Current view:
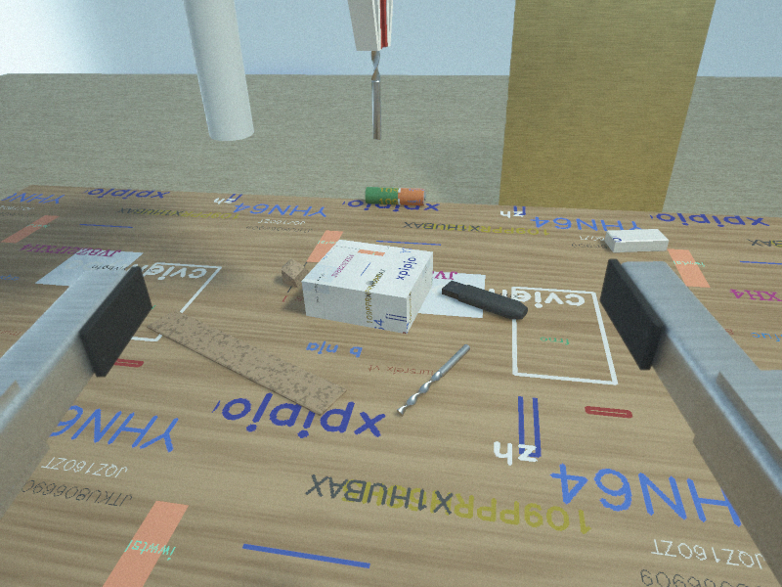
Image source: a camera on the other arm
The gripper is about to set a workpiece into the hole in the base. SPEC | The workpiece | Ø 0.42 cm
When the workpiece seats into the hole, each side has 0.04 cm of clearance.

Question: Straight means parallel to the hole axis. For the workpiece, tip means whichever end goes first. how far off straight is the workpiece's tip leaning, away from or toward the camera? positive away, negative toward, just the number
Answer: +3°
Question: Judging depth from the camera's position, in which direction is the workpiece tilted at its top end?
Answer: Toward the camera's position
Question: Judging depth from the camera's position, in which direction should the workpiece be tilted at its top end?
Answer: Away from the camera's position
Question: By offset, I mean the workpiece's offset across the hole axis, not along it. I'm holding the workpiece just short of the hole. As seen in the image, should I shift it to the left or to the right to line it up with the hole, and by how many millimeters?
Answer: To the left, 7.7 mm
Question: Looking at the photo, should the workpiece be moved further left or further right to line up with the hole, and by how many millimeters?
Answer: Further left, 7.7 mm
